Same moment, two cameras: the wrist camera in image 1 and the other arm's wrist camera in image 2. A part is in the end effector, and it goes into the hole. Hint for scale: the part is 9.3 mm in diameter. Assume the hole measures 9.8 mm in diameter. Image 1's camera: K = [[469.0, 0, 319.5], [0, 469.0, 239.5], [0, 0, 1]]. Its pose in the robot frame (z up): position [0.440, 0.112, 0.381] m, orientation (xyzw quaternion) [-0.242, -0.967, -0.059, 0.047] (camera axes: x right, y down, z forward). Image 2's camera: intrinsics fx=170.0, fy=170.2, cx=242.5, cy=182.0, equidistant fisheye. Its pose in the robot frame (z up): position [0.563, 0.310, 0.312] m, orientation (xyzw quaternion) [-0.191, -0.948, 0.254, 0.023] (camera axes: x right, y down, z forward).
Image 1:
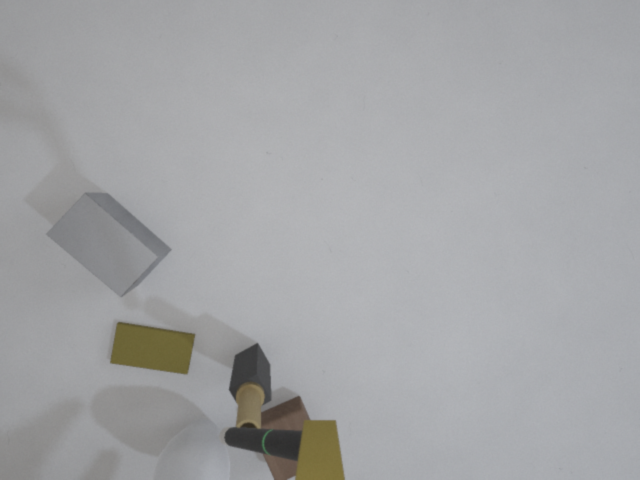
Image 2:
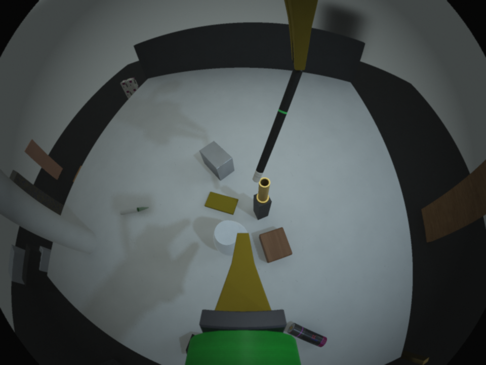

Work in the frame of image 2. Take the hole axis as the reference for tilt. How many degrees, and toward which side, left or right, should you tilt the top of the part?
16 degrees, left
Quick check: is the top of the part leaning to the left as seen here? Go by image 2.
No.
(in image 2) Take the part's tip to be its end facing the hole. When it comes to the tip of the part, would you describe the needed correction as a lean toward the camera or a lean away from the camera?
Away
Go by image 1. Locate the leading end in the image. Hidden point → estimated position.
[227, 436]
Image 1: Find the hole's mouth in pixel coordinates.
[247, 431]
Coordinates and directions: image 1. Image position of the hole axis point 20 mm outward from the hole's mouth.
[246, 451]
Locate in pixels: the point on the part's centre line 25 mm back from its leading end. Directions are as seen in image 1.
[237, 437]
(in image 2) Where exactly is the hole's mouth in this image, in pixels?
[264, 182]
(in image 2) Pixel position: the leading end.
[255, 180]
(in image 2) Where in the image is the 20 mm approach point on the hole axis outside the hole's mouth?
[265, 173]
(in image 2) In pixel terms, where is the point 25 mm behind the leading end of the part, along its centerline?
[262, 163]
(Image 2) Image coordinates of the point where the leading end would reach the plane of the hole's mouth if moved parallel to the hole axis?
[255, 181]
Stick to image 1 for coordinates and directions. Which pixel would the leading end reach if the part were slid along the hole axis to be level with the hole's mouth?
[227, 433]
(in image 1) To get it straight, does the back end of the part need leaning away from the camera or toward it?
Away from the camera
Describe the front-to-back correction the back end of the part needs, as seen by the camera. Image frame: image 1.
Leaning away from the camera
